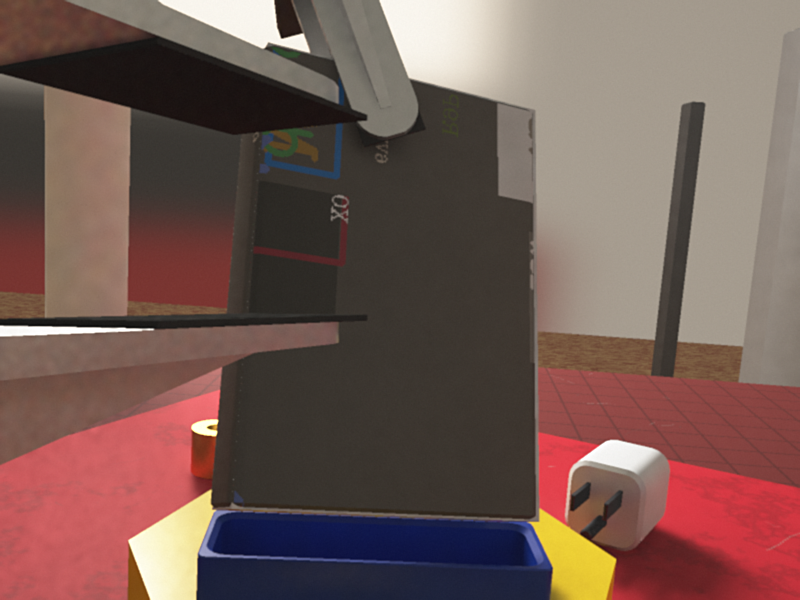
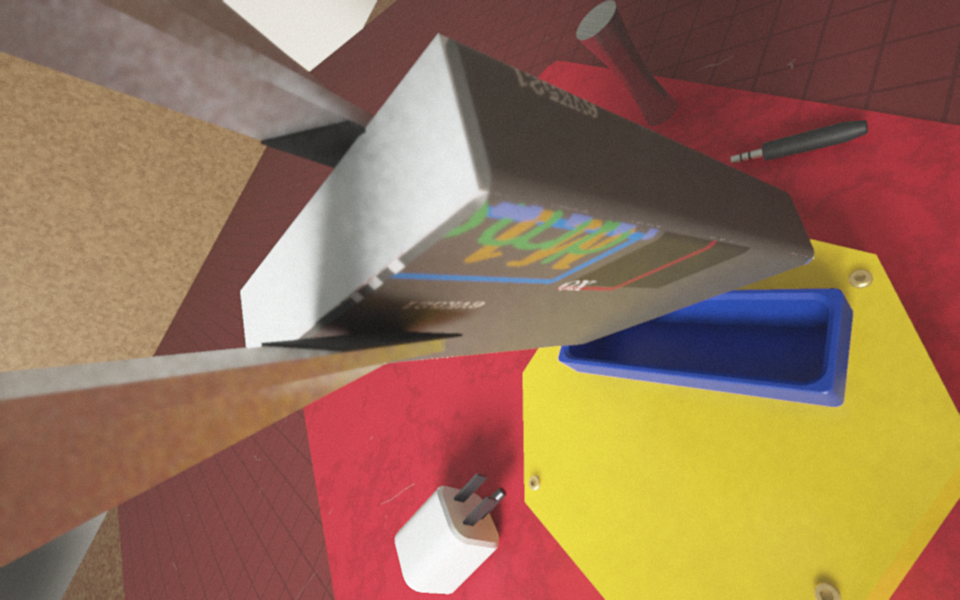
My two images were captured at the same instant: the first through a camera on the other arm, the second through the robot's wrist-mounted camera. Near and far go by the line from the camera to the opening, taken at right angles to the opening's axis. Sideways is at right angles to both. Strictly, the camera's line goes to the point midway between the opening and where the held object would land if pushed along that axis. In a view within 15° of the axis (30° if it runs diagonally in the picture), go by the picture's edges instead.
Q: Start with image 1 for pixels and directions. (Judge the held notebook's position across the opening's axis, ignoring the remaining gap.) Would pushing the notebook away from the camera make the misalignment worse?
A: No
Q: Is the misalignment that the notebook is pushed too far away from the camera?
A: No
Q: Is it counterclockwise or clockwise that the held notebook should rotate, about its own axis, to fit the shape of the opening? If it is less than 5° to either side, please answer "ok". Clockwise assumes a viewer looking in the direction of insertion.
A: Clockwise
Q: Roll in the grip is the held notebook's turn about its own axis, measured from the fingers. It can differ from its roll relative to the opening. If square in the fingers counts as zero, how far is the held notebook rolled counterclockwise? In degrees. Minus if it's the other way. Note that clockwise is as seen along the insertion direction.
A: 20
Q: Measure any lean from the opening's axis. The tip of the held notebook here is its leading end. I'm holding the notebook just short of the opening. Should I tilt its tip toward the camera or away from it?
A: Away from the camera.
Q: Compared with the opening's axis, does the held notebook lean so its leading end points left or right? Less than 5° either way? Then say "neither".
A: neither
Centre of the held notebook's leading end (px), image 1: (379, 515)
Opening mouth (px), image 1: (376, 537)
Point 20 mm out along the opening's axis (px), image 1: (380, 468)
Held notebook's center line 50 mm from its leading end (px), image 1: (385, 328)
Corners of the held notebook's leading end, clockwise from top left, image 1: (209, 509), (229, 508), (537, 521), (499, 521)
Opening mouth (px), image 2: (673, 331)
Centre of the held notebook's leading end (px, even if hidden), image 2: (666, 279)
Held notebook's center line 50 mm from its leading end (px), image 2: (574, 274)
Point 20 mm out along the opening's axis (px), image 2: (645, 308)
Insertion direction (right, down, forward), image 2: [0.69, 0.41, 0.60]
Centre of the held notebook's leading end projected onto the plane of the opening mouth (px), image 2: (681, 294)
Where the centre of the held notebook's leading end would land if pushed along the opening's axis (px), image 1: (376, 560)
